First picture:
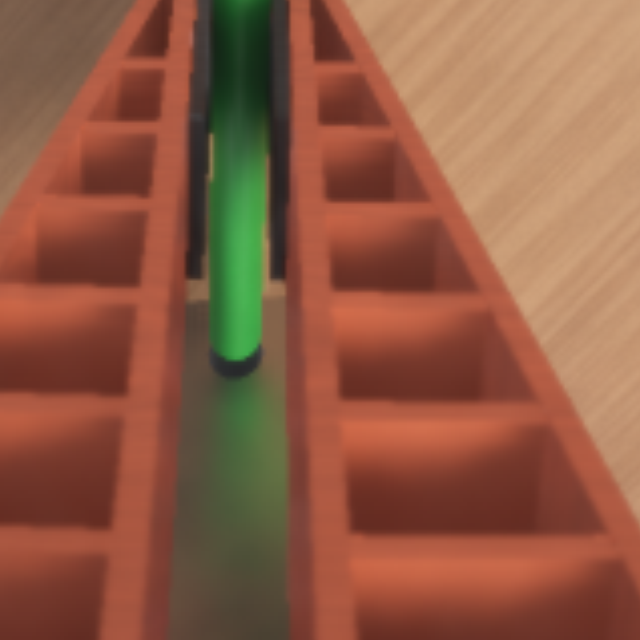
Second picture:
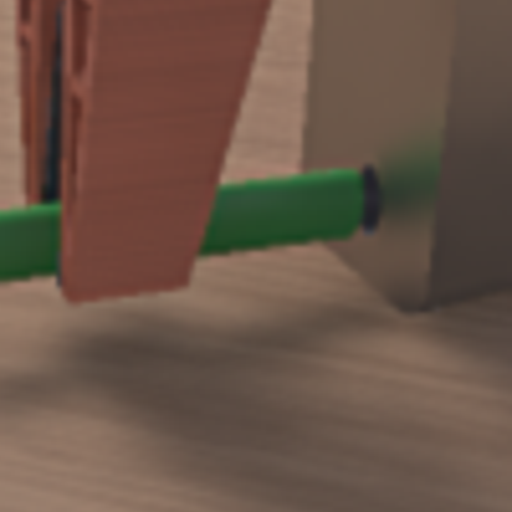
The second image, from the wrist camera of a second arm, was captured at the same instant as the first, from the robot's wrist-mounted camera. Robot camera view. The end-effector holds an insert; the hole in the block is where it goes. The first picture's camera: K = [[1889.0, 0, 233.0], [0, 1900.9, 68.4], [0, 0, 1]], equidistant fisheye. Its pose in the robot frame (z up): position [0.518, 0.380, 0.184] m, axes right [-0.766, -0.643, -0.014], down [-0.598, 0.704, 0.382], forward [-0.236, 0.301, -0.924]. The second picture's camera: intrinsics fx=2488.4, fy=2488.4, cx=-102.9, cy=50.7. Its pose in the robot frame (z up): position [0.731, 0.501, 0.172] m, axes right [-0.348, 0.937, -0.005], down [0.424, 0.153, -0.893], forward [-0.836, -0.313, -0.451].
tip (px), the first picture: (234, 337)
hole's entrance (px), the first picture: (235, 353)
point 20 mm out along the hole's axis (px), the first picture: (223, 182)
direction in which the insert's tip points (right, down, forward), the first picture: [-0.02, 0.90, 0.44]
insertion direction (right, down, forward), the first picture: [0.06, 0.92, 0.38]
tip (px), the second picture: (354, 203)
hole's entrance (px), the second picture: (368, 200)
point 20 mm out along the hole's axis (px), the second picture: (231, 233)
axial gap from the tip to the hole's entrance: 2.0 mm
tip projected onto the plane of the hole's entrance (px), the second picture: (368, 199)
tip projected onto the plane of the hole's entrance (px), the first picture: (236, 353)

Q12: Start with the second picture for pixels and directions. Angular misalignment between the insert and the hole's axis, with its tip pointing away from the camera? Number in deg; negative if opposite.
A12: -1.8

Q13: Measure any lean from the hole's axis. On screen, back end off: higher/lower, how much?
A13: Higher, 5.6°

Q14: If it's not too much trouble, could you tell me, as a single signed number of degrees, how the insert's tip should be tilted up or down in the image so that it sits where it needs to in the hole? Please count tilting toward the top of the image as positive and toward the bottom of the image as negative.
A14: +5.6°

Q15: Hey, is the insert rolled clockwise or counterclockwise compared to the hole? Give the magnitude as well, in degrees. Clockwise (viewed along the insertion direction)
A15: 0.0°
